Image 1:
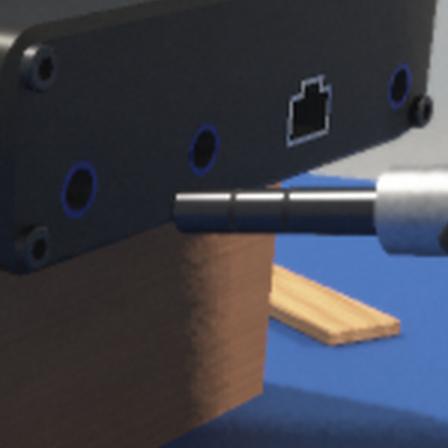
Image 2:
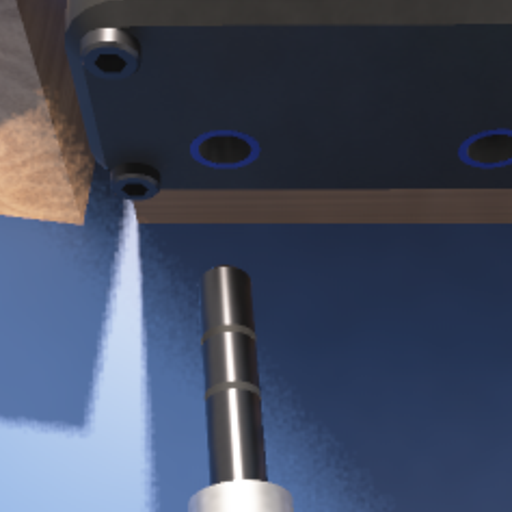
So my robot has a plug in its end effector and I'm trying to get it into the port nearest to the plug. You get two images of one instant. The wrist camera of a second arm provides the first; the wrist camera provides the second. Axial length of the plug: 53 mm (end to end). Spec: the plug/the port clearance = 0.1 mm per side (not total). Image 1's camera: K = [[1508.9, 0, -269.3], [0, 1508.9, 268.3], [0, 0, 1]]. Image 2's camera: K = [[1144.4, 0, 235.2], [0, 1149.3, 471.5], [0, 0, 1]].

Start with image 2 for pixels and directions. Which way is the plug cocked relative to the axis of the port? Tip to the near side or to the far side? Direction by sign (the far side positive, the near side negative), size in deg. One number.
11

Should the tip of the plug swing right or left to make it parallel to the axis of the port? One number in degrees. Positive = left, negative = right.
-4

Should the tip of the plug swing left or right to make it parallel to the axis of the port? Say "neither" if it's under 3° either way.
right

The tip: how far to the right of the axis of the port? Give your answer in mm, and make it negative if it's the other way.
0.0
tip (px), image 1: [179, 211]
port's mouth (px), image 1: [79, 189]
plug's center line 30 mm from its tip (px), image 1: [393, 210]
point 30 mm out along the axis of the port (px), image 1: [262, 229]
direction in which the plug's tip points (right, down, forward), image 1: [-0.69, -0.02, 0.72]
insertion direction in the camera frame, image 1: [-0.66, -0.22, 0.72]
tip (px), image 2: [224, 276]
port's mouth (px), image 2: [224, 149]
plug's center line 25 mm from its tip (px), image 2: [237, 462]
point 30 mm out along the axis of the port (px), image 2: [222, 377]
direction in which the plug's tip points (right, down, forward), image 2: [-0.06, -0.89, 0.44]
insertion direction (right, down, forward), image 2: [0.01, -0.96, 0.27]
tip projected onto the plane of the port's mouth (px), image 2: [225, 149]
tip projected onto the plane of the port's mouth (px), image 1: [79, 189]

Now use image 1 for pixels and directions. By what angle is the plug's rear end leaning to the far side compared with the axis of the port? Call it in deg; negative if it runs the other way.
1
